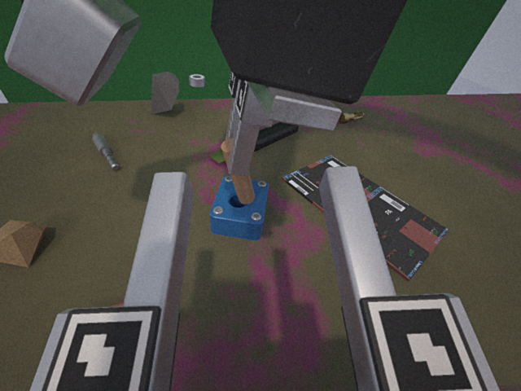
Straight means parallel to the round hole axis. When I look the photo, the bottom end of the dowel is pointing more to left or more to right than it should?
right
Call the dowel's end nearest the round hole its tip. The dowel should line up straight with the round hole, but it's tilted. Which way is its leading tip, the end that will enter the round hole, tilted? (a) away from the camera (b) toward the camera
a
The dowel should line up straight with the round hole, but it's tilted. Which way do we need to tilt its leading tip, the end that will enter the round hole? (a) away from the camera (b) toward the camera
b
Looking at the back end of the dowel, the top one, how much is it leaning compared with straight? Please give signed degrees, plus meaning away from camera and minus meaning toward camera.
-10.1°
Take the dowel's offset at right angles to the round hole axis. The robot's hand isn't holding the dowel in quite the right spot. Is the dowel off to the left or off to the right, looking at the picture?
It's off to the right.
